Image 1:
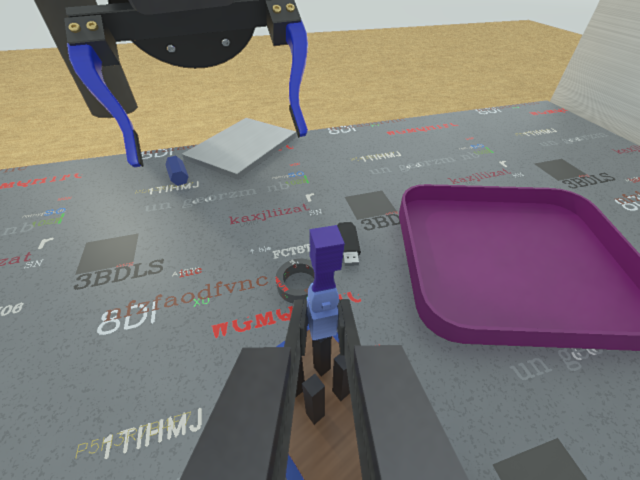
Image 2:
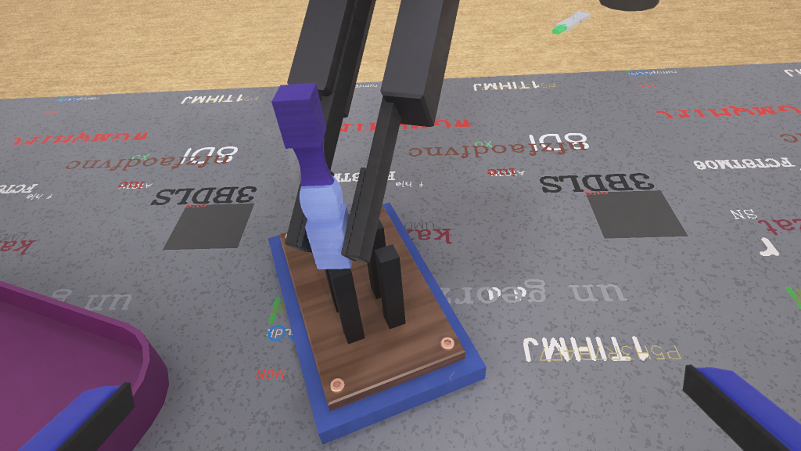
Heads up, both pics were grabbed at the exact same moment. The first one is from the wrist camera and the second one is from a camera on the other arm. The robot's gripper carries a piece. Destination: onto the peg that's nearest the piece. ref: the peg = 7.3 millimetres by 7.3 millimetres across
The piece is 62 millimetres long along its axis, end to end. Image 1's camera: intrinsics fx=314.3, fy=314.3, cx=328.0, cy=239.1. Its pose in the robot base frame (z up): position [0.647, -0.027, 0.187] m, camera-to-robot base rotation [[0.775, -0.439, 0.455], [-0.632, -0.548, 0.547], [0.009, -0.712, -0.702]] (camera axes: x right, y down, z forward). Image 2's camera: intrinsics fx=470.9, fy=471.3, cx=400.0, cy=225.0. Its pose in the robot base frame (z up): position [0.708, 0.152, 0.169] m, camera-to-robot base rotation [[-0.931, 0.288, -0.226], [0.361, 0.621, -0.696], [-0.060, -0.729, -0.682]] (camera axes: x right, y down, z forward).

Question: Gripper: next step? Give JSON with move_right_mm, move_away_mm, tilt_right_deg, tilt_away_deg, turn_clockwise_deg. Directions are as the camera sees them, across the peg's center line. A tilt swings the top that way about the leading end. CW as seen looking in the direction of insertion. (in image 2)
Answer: {"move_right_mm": 0.0, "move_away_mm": 0.0, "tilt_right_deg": 1, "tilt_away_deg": -2, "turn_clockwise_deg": -24}
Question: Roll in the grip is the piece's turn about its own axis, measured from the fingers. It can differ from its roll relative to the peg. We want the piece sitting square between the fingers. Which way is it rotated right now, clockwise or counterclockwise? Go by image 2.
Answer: Right now it's rotated counterclockwise, by 14°.
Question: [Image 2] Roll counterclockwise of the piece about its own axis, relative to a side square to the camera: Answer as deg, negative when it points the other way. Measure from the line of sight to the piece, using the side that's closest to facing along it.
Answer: -19
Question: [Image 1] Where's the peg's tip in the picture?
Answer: (321, 333)
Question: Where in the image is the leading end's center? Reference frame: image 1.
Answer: (321, 326)
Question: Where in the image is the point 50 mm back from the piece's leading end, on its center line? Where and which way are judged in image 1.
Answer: (325, 259)
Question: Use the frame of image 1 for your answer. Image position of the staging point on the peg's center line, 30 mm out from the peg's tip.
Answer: (321, 298)
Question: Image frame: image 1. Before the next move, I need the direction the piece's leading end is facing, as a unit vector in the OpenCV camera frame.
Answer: [-0.04, 0.70, 0.71]
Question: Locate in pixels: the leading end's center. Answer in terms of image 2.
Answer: (336, 257)
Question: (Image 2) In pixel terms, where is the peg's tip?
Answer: (339, 268)
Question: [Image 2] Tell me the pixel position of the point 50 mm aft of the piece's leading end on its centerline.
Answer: (304, 132)
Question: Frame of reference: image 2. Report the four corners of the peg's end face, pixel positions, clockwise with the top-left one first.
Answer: (327, 265), (346, 258), (351, 272), (332, 279)
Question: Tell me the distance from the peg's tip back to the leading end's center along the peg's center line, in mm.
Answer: 6.2 mm
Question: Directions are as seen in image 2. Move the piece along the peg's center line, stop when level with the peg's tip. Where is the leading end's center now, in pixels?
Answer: (339, 268)
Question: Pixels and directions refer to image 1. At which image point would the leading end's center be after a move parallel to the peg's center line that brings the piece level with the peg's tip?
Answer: (321, 333)
